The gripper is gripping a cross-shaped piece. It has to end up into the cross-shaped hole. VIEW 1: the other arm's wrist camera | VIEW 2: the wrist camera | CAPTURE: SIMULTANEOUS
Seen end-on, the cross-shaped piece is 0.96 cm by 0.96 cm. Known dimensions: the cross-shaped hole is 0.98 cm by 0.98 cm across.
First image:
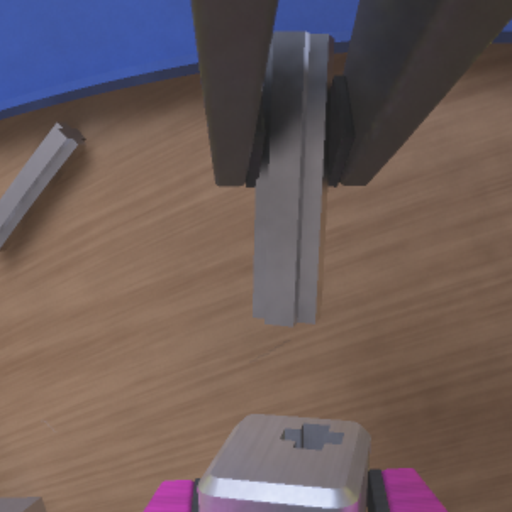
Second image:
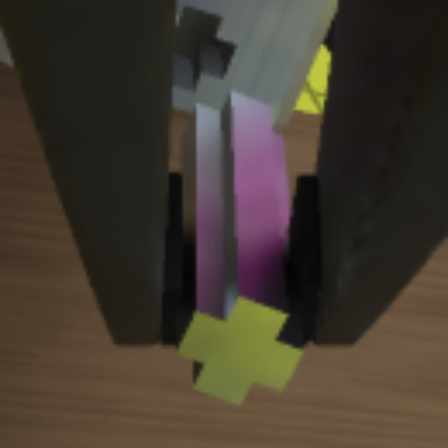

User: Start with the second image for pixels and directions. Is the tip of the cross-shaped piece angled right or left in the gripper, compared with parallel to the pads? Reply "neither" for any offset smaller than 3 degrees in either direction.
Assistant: neither
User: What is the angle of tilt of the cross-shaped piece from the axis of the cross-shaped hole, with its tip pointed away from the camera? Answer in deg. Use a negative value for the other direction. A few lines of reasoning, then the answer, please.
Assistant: If it were straight, the cross-shaped piece would be seen about 27° from end-on
It's seen about 25° from end-on
Its tail end leans 27 - 25 = 2° closer to the camera, so its tip points farther from the camera
Answer: 2
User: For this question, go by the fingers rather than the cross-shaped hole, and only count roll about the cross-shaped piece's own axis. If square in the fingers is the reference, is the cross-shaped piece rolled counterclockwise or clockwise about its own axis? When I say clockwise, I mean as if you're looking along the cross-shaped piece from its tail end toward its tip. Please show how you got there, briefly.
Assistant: Across its tip, its midline runs from [188, 120] to [274, 153]
Square in the fingers, that would run from [185, 136] to [278, 138]
So it's rolled about 22° clockwise
Answer: clockwise
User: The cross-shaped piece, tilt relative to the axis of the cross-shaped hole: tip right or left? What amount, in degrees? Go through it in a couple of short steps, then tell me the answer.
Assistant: Tip at [231, 137]
30 mm back along its center line: [237, 279]
If it were straight, that would be at [247, 289]
The difference has a component of 9.7 px left
At about 11.37 px/mm, that's 9.7 / 11.37 = 0.9 mm
Its tail end leans asin(0.9 / 30) = 2° that way, so its tip points right
Answer: right, 2 degrees
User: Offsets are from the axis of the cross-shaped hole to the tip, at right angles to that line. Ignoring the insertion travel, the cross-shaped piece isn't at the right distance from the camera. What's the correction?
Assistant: Bring it closer to the camera.
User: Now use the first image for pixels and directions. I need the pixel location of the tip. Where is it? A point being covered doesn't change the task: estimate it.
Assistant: [287, 317]
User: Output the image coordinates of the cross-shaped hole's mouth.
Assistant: [312, 436]
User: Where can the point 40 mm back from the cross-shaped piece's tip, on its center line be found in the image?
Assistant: [297, 49]
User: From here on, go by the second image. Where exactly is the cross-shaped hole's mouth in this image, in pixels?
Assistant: [189, 49]
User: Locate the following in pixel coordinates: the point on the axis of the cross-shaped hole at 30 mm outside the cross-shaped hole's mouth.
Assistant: [197, 172]
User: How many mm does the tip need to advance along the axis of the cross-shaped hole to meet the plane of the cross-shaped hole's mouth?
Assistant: 19.4 mm
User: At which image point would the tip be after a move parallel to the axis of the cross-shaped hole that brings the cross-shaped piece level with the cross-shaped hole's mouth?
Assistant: [223, 60]
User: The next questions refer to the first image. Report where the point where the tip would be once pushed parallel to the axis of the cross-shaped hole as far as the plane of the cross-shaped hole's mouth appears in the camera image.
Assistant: [286, 434]
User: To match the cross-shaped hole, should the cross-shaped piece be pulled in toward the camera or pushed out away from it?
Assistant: Pulled in
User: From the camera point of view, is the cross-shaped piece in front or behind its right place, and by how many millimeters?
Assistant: Behind, 0.8 mm
